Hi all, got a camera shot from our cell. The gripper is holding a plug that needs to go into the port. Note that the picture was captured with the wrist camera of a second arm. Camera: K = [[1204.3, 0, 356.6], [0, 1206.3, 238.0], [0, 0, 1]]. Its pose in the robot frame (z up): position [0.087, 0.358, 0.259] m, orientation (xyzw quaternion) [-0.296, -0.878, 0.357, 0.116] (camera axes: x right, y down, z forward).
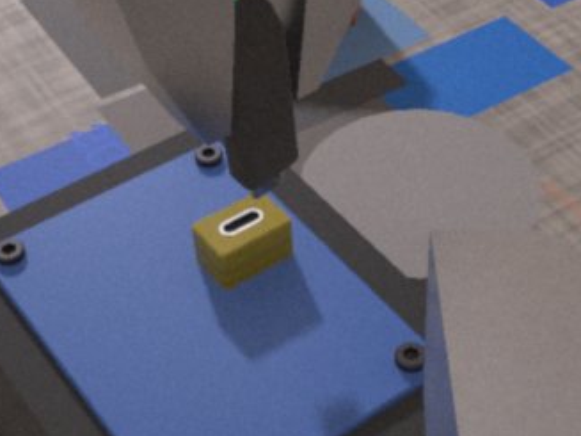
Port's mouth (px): [241, 221]
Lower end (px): [267, 187]
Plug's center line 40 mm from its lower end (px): [246, 48]
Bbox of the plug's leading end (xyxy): [250, 174, 284, 199]
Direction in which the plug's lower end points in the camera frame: [0.03, 0.58, 0.81]
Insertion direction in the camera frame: [0.01, 0.70, 0.72]
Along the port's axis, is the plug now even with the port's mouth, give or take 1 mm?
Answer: No
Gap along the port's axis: 10 mm
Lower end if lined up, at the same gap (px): [237, 186]
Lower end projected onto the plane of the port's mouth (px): [270, 222]
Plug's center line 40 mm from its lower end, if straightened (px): [254, 25]
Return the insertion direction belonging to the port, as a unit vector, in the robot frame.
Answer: [0.00, 0.00, -1.00]
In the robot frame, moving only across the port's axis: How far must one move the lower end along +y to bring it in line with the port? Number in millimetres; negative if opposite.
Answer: -4
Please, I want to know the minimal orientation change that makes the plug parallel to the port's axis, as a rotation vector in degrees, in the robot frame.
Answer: [6, -6, 0]
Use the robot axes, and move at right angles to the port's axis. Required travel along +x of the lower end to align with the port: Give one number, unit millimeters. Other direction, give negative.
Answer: 5
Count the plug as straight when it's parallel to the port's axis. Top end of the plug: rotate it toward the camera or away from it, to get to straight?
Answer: Away
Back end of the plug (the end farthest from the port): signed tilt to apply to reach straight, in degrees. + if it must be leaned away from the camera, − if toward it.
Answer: 8°
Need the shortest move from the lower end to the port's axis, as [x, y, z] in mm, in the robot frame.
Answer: [4.8, -4.0, 0.0]
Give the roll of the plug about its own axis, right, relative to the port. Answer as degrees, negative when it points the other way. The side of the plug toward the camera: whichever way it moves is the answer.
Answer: 5
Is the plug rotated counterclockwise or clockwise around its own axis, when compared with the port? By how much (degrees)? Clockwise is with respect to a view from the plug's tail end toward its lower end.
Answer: Counterclockwise, 5°
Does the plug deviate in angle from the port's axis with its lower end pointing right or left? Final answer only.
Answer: Right
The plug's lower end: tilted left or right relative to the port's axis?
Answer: Right
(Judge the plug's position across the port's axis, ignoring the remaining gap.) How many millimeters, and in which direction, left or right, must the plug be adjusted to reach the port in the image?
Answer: 6 mm, left
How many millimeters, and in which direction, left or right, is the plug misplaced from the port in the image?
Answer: 6 mm, right
